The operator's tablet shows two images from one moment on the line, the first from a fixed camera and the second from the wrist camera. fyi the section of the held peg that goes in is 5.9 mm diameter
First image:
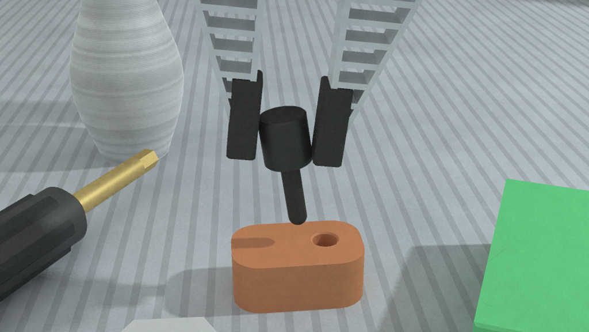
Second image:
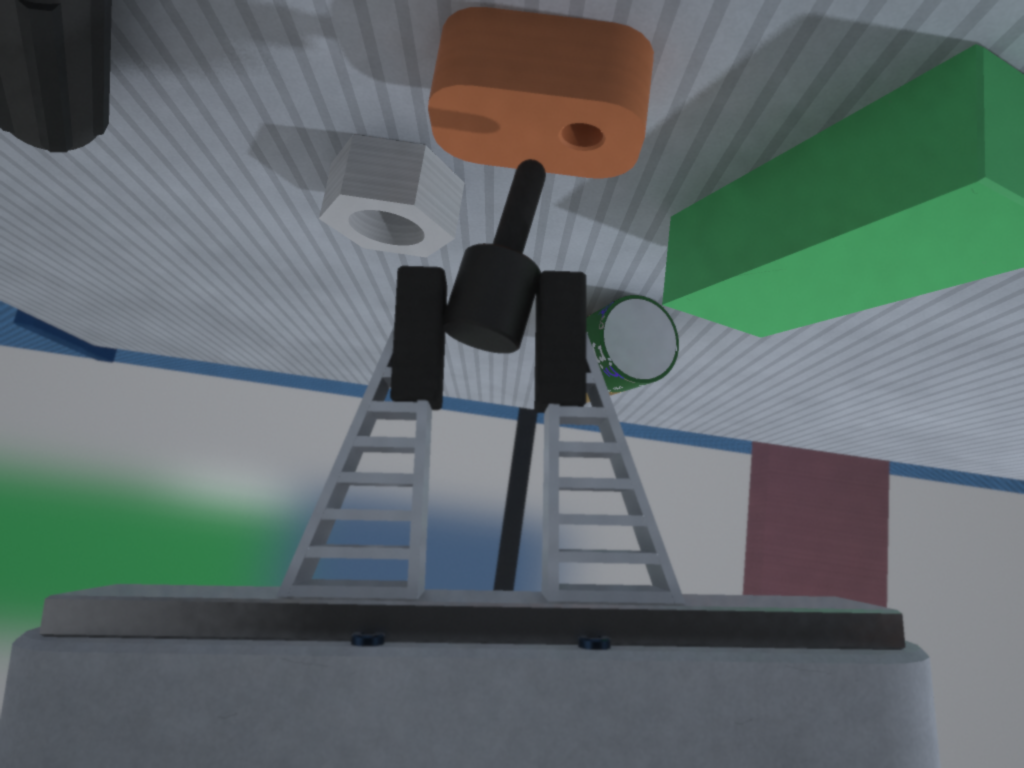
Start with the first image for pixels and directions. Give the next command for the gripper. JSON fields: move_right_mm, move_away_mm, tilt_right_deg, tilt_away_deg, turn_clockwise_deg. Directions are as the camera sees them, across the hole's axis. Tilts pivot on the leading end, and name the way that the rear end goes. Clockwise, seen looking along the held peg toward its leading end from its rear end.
{"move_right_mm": 8.2, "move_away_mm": 1.4, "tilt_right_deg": 8, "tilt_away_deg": 0, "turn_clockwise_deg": 0}
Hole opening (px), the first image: (324,238)
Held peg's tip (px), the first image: (298,223)
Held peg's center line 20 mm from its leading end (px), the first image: (289,166)
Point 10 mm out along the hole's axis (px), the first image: (325,211)
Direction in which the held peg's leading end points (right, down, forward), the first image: [0.14, 0.89, 0.42]
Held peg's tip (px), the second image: (534,162)
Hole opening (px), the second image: (581,137)
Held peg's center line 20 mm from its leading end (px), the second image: (505,255)
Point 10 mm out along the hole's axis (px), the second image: (575,184)
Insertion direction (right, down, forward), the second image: [0.14, -0.97, 0.22]
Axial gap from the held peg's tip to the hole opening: 6.3 mm
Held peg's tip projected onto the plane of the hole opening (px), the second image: (538,133)
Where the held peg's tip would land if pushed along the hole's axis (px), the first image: (299,241)
